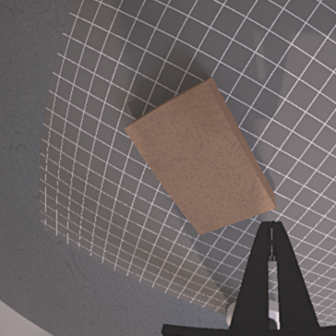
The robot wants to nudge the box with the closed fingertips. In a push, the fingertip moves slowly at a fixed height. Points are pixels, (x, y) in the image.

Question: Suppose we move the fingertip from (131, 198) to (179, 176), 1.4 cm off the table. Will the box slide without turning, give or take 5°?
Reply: Yes
